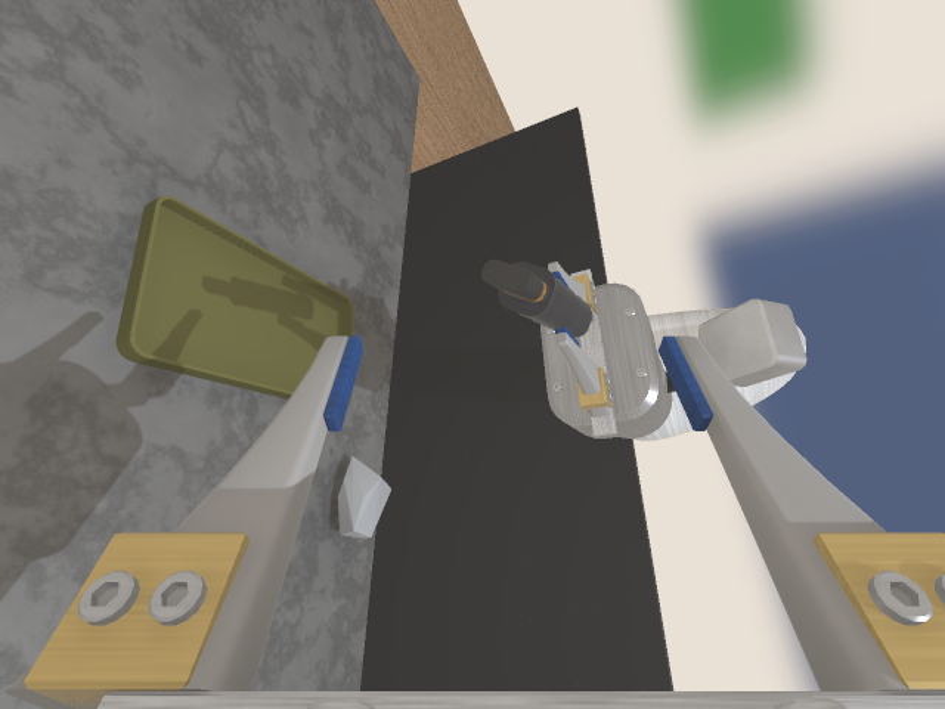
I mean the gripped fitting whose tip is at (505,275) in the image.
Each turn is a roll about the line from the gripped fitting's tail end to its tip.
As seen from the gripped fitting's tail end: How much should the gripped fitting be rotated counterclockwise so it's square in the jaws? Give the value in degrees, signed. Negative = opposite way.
-31.9
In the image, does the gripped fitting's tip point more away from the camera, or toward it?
Toward
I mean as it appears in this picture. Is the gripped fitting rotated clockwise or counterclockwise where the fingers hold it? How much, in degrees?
31.9 degrees clockwise
